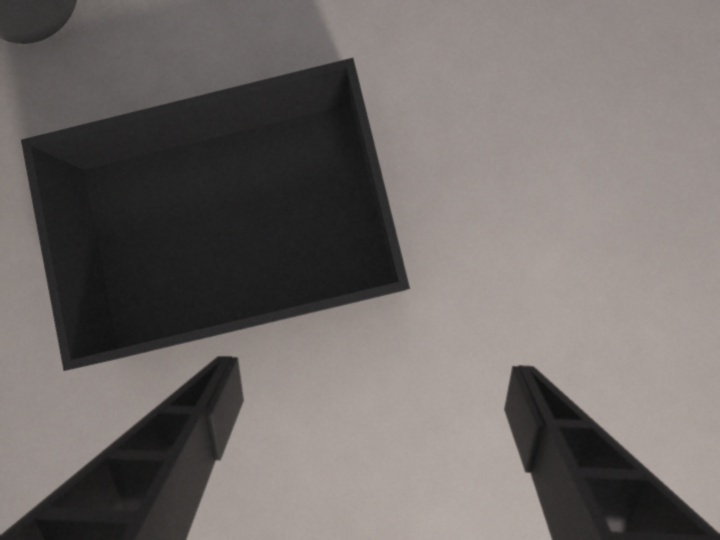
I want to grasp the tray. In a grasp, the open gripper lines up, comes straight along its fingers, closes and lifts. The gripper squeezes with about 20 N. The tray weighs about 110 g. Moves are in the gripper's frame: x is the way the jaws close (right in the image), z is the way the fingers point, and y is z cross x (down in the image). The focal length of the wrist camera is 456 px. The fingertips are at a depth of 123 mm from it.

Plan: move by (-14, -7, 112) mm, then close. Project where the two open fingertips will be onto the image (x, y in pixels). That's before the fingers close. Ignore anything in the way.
(273, 216) and (422, 219)

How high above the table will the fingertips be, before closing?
19 mm

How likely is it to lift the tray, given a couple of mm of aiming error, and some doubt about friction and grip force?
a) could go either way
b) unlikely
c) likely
c

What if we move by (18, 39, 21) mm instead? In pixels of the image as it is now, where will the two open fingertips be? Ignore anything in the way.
(321, 428) and (528, 436)

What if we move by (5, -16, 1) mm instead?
(254, 327) and (534, 335)

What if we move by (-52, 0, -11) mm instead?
(28, 401) and (310, 411)

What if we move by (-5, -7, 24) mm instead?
(244, 310) and (475, 317)
